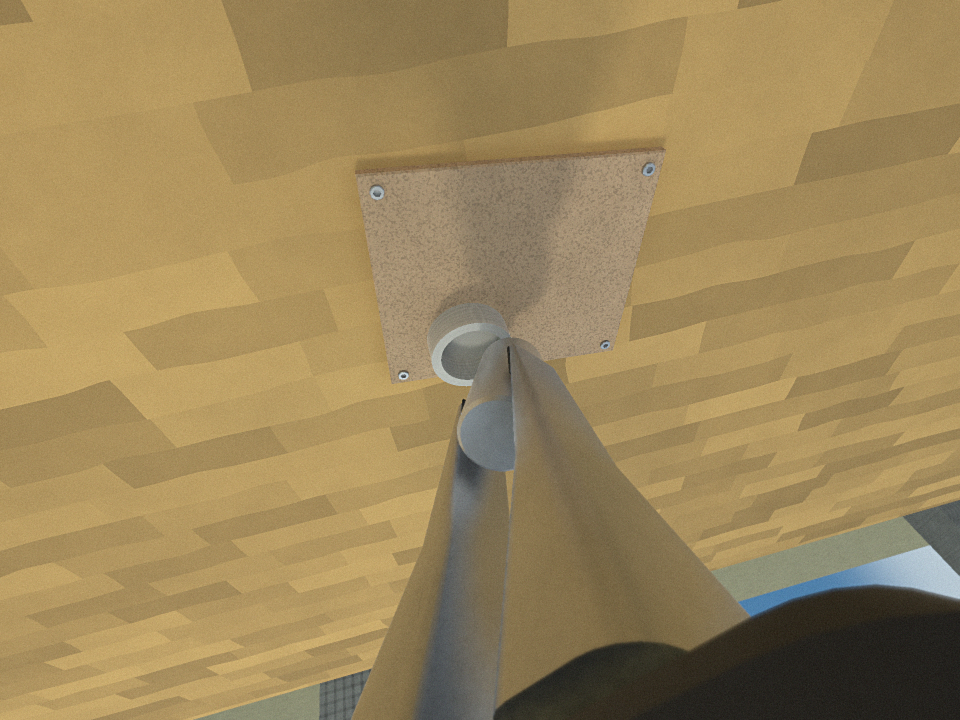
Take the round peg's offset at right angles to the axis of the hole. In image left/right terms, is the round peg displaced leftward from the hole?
No
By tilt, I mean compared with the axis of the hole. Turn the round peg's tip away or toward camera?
toward
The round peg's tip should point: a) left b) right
a
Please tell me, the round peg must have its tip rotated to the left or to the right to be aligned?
To the left.
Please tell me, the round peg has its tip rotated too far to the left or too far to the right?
Too far to the right.
